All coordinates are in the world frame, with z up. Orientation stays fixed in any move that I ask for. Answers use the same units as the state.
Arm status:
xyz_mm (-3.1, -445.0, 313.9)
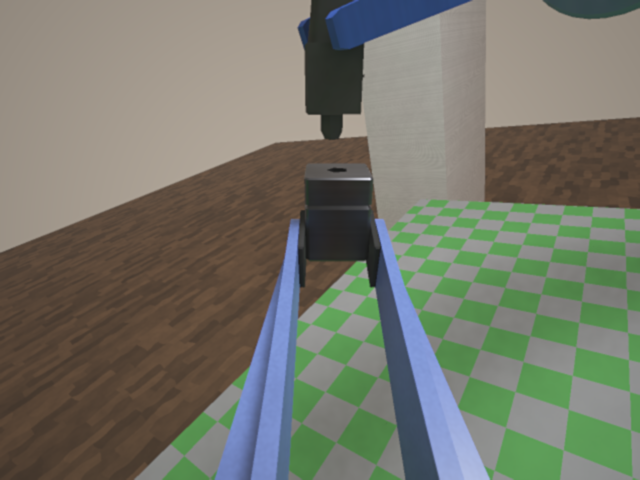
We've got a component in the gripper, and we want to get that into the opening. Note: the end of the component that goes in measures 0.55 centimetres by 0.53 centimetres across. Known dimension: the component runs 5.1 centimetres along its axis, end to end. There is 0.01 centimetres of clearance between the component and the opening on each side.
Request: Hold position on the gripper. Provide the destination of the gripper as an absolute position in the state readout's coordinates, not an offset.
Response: (-3.1, -445.0, 313.9)
